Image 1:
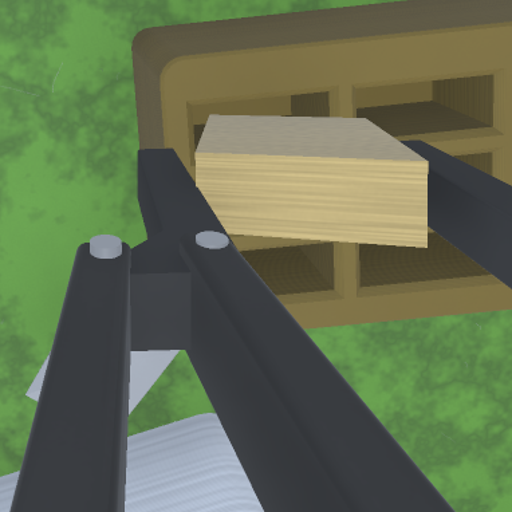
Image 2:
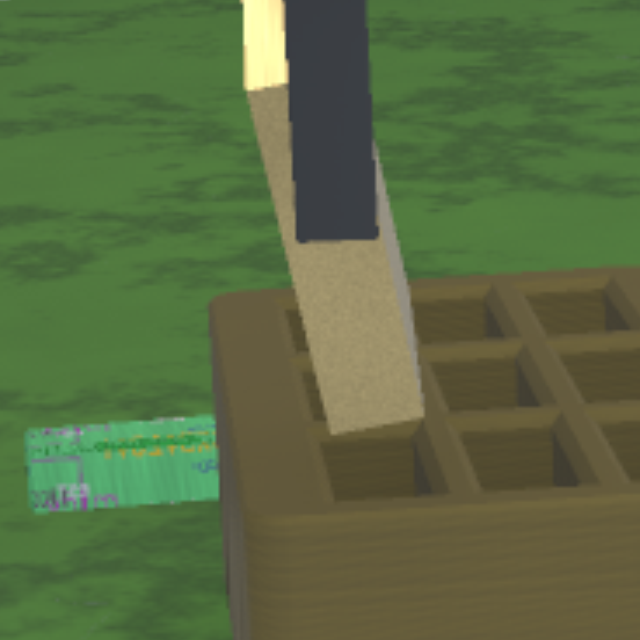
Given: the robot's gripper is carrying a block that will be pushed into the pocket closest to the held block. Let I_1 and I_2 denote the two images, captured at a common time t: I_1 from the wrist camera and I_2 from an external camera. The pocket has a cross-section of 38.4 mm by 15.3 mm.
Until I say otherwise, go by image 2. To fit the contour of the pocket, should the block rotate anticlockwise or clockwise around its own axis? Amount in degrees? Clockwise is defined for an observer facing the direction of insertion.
4 deg anticlockwise
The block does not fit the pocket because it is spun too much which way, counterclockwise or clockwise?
clockwise
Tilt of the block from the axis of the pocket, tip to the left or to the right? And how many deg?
9 deg right
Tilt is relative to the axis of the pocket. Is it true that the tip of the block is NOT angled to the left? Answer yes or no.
yes
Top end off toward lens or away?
toward
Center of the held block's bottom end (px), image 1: (285, 144)
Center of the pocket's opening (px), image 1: (263, 126)
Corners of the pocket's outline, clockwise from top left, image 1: (193, 107), (331, 92), (333, 145), (197, 159)
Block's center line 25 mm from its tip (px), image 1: (292, 161)
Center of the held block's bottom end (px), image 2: (371, 361)
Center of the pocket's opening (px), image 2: (375, 459)
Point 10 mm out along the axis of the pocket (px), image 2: (372, 398)
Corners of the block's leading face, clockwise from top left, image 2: (321, 310), (409, 293), (424, 417), (330, 435)
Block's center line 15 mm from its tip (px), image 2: (352, 281)
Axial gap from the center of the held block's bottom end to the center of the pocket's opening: 15.9 mm
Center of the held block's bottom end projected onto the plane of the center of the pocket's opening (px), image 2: (376, 459)
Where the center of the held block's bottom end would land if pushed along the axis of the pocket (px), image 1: (264, 126)
